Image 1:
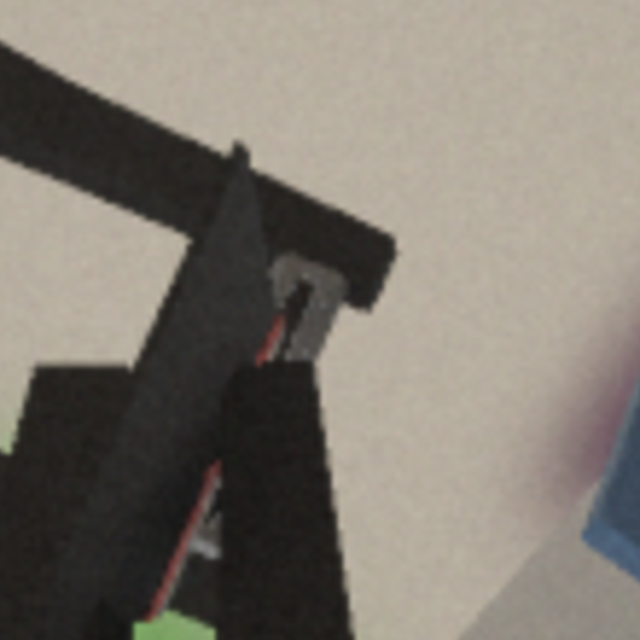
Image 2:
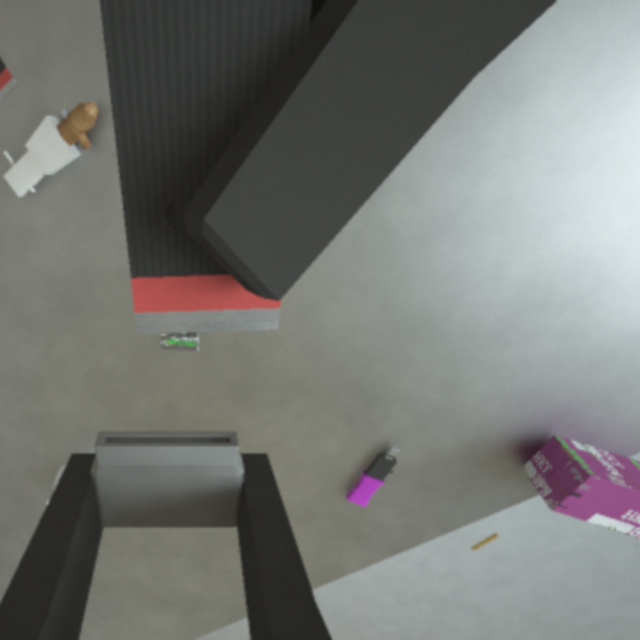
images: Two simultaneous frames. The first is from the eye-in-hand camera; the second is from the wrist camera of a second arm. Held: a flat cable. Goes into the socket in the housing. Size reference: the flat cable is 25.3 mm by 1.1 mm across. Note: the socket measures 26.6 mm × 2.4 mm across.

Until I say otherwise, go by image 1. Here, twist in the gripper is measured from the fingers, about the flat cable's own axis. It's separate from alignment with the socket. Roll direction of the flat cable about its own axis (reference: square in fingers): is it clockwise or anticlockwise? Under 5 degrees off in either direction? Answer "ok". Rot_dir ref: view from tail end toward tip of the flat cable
clockwise

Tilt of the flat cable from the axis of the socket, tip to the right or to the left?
right

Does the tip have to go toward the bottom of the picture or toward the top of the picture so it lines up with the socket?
up

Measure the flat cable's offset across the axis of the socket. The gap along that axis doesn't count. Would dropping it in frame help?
No

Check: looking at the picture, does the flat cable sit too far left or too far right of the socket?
Too far left

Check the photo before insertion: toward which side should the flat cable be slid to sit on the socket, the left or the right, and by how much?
The right, 2.8 mm

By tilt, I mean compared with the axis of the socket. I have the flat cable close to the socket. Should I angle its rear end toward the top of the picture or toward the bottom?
Bottom
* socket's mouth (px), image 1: (253, 399)
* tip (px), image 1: (217, 470)
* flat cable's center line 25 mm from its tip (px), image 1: (189, 444)
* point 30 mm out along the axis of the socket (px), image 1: (250, 373)
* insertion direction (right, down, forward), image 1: [0.02, 0.18, 0.98]
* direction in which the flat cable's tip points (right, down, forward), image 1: [0.06, 0.23, 0.97]
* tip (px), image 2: (207, 330)
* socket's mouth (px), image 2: (166, 438)
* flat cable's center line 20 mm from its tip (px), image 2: (206, 208)
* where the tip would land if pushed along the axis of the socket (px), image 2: (204, 437)
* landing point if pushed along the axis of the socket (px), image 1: (226, 474)
